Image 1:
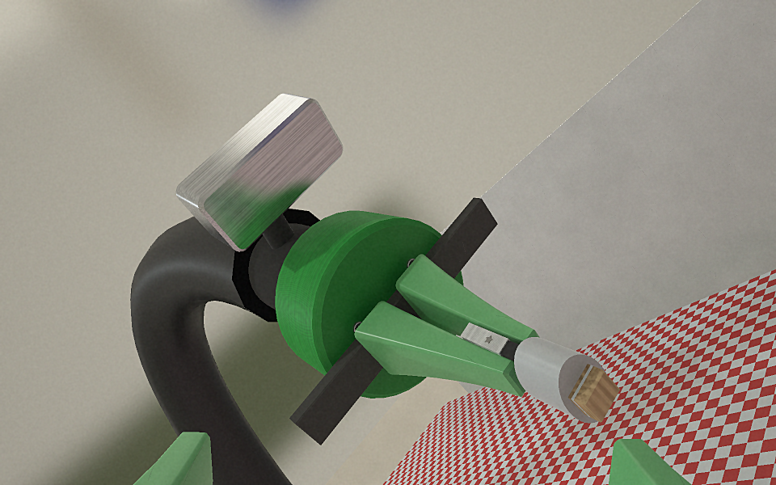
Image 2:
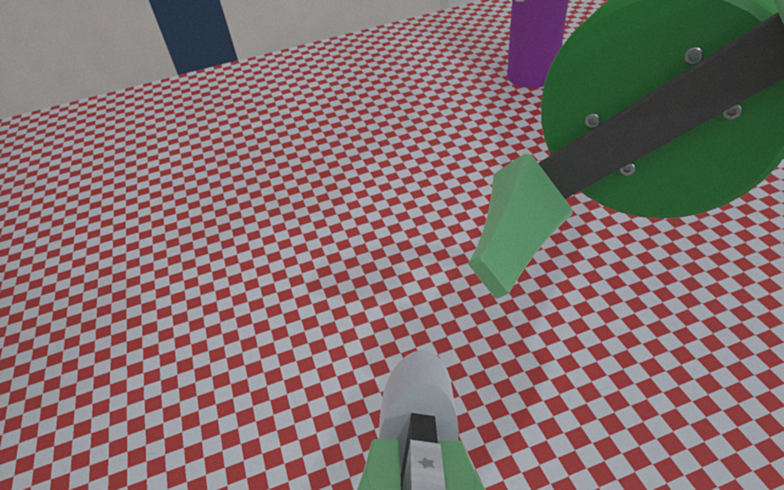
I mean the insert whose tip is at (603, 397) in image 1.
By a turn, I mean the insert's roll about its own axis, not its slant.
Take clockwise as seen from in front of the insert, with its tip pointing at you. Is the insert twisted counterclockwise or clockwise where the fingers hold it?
Counterclockwise

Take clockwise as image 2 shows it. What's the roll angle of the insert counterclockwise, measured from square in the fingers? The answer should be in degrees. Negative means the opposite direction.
-7
